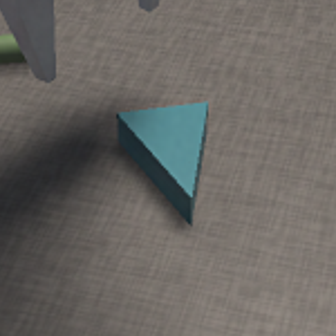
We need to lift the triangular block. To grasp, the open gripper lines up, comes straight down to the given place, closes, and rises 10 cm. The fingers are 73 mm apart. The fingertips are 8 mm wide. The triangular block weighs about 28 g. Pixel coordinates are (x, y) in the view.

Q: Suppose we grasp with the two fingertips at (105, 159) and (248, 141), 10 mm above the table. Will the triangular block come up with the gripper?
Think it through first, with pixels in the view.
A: Way in: clear.
The fingers overlap it by 8 mm from their tips.
Width at the pads: 33 mm
Once gripped, the pads press on it about 20° from head-on.
Weight: about 28 g
Center of mass: (171, 150), 2 mm horizontally from the middle of where it's gripped
The pads can hold that.
Answer: Yes.
